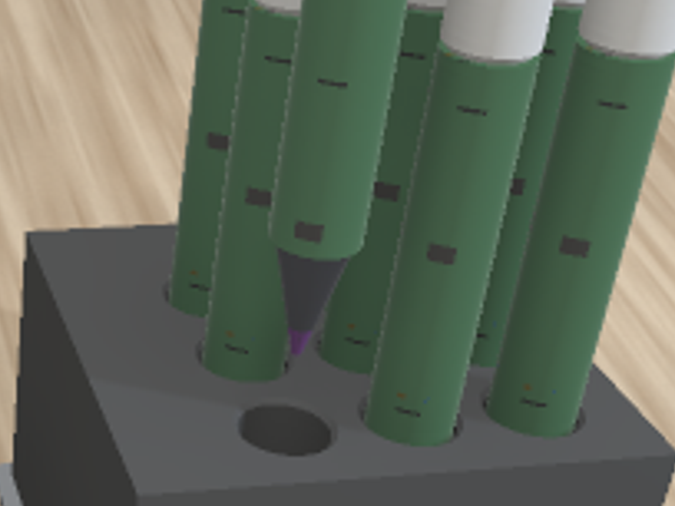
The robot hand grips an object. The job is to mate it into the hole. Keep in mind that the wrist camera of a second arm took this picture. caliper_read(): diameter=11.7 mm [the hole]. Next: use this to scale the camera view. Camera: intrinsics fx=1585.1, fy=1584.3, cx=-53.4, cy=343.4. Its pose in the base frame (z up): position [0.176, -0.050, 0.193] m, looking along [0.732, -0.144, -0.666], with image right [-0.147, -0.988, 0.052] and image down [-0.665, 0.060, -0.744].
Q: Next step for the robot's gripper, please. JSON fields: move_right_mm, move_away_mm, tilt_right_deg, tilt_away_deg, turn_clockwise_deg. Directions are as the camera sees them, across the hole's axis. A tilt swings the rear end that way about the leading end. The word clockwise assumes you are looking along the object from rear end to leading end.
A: {"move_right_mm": 0.1, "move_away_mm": 0.3, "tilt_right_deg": 0, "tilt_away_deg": 0, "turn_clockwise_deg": 0}
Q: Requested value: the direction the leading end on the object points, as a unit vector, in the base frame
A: [-0.18, 0.00, -0.98]
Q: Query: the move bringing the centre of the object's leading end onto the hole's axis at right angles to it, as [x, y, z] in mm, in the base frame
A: [0.2, -0.2, 0.0]
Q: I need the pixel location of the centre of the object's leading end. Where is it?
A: [296, 353]
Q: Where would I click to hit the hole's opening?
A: [285, 425]
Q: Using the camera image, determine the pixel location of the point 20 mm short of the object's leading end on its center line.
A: [320, 205]
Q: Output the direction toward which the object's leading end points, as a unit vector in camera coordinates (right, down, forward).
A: [-0.02, 0.85, 0.52]
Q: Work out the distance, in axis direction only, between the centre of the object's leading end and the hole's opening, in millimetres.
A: 10.9
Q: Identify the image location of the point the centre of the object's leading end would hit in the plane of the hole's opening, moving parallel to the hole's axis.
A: [284, 426]
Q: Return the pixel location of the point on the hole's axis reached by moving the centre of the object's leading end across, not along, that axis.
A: [297, 351]
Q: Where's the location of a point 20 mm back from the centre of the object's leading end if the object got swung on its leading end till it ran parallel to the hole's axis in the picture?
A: [320, 205]
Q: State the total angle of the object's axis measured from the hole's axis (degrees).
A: 0
